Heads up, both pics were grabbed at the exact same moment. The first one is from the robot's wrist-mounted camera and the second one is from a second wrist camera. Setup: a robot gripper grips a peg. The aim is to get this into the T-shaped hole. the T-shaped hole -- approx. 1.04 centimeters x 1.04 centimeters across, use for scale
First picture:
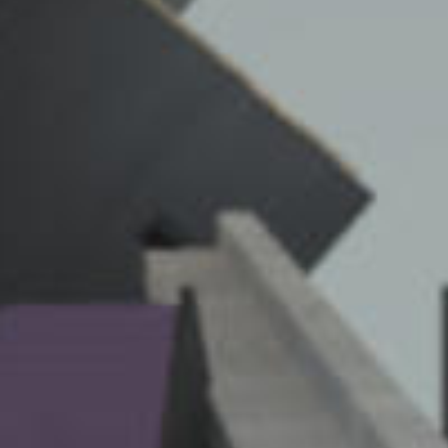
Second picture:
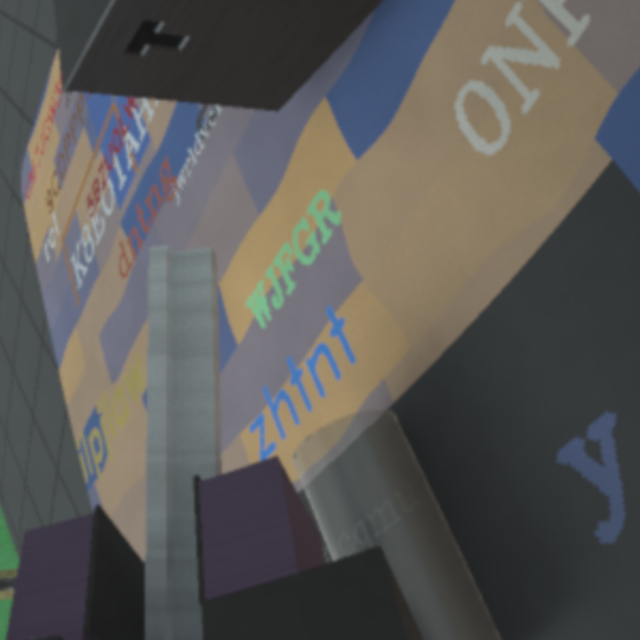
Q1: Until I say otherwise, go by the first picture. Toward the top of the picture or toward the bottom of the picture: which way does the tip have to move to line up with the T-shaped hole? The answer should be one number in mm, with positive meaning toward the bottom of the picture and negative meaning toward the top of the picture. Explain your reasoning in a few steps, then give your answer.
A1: Tip at (199, 267), T-shaped hole at (181, 256)
Gap along the axis ≈ 43.1 mm
Pushed straight in, it lands at (206, 225)
Its miss has a component of 30.1 px toward the top of the picture
Scale that way ≈ 8.2 px/mm
Offset = 30.1 / 8.2 = 3.7 mm
So: 3.7

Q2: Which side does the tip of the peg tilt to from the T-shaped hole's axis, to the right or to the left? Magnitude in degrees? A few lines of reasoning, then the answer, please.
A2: Tip at (199, 267)
50 mm back along its center line: (290, 424)
If it were straight, that would be at (184, 359)
The difference has a component of 104.1 px to the right
At about 15.2 px/mm, that's 104.1 / 15.2 = 6.8 mm
Its tail end leans asin(6.8 / 50) = 8° that way, so its tip points to the left
So: left, 8°

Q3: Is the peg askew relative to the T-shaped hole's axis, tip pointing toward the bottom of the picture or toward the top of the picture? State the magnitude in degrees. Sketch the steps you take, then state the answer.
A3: Tip at (199, 267)
50 mm back along its center line: (290, 424)
If it were straight, that would be at (184, 359)
The difference has a component of 70.4 px toward the bottom of the picture
At about 14.95 px/mm, that's 70.4 / 14.95 = 4.7 mm
Its tail end leans asin(4.7 / 50) = 5° that way, so its tip points toward the top of the picture
So: up, 5°

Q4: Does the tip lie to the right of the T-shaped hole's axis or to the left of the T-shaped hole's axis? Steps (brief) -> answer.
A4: Tip at (199, 267), T-shaped hole at (181, 256)
Gap along the axis ≈ 43.1 mm
Pushed straight in, it lands at (206, 225)
Its miss has a component of 25.6 px to the right
Scale that way ≈ 8.23 px/mm
Offset = 25.6 / 8.23 = 3.1 mm
So: right

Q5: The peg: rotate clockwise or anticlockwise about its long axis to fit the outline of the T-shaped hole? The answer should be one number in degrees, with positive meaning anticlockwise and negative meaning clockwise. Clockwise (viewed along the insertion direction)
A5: -42

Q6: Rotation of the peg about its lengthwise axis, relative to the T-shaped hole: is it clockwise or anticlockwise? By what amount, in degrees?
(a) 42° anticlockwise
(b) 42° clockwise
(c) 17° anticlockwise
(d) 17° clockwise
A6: a
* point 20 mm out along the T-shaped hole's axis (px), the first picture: (175, 276)
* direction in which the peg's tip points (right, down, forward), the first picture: [-0.26, -0.31, 0.91]
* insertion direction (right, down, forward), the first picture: [-0.13, -0.23, 0.97]
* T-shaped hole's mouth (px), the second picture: (159, 40)
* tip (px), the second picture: (186, 254)
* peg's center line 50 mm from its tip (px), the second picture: (187, 544)
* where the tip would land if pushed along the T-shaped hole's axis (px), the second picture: (150, 54)
